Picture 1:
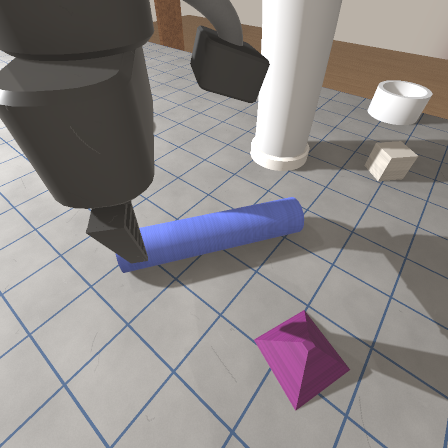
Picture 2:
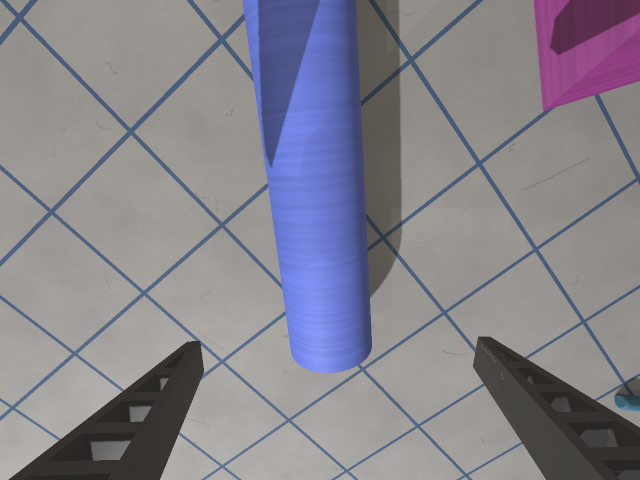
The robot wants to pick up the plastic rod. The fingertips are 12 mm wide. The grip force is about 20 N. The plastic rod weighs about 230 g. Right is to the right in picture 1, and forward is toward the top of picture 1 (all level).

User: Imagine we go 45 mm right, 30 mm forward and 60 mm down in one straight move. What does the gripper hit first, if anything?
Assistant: Nothing
